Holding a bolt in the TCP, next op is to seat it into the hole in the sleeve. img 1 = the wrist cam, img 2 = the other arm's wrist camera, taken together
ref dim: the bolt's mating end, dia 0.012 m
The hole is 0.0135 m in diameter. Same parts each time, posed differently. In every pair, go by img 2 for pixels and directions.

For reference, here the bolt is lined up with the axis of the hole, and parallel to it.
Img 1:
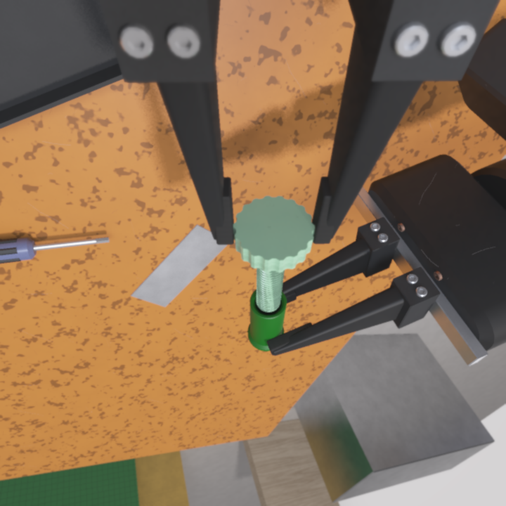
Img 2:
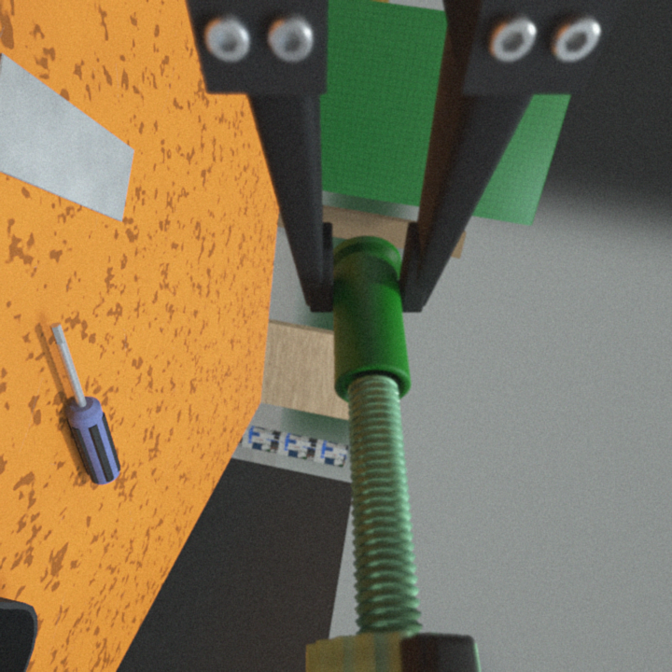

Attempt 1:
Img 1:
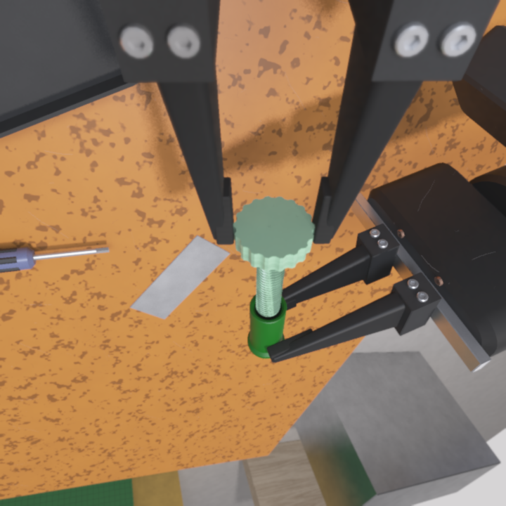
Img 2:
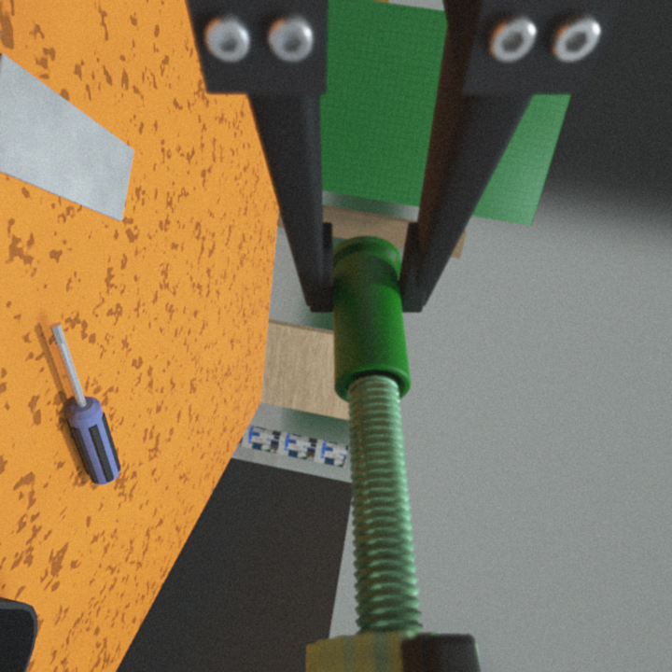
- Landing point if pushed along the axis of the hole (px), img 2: [372, 388]

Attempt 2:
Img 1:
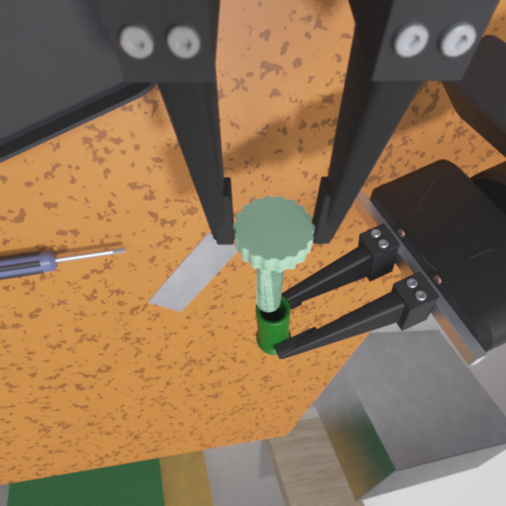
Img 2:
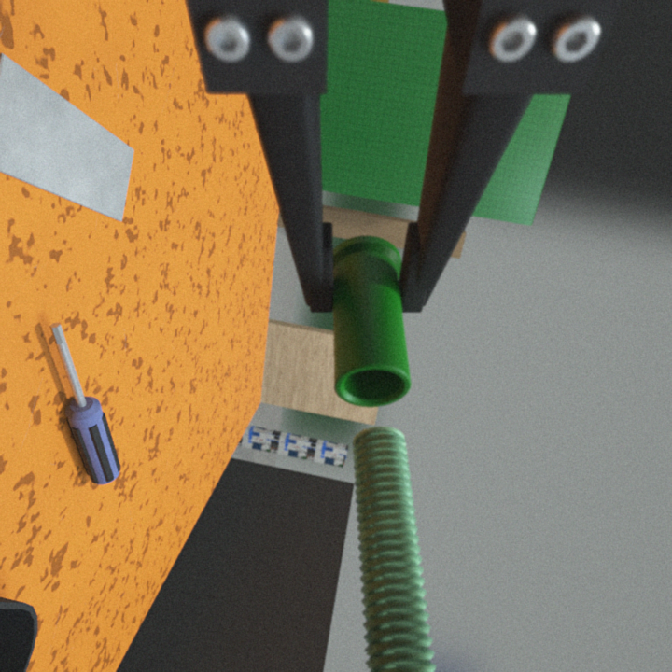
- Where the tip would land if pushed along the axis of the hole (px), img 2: [375, 393]
